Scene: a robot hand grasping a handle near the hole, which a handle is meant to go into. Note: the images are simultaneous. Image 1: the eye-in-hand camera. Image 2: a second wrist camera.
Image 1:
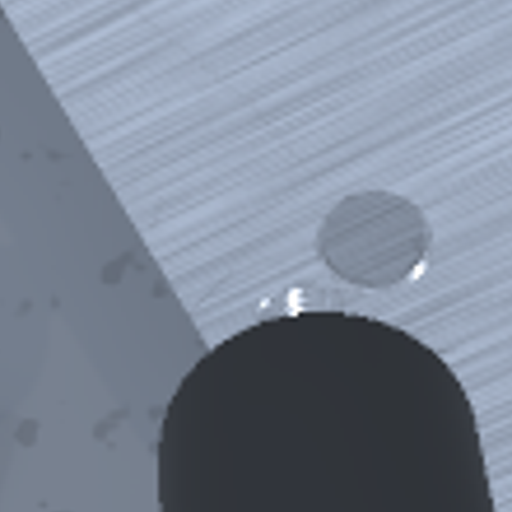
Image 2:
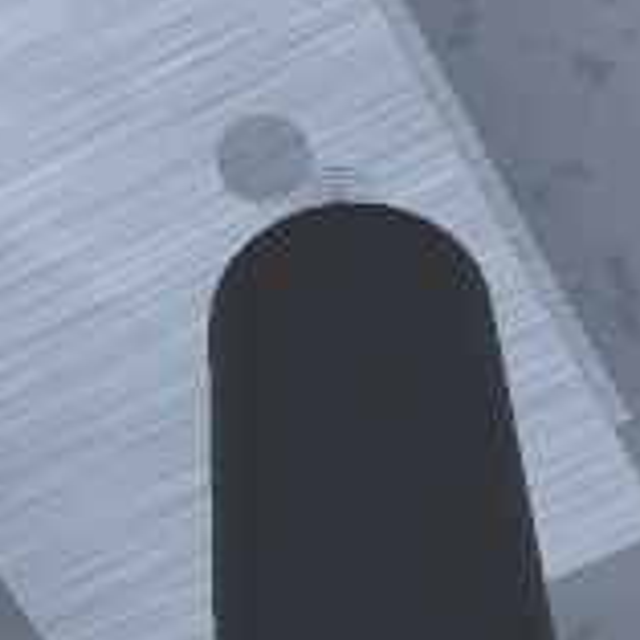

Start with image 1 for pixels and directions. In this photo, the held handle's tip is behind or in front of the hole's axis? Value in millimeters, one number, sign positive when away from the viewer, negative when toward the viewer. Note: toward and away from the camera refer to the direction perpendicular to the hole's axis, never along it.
0.5
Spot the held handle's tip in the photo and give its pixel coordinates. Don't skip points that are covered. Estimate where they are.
[303, 325]
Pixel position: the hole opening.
[374, 244]
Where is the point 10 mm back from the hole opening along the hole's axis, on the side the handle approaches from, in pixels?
[384, 306]
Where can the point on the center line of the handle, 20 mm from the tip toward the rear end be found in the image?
[319, 462]
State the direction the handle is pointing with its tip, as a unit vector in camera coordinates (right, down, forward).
[-0.01, -0.31, 0.95]
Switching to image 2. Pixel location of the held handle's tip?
[338, 203]
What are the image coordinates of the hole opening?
[263, 162]
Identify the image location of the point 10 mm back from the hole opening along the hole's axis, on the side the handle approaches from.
[266, 214]
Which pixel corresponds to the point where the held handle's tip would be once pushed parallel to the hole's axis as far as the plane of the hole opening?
[332, 148]
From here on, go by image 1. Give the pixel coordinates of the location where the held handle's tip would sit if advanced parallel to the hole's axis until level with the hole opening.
[296, 259]
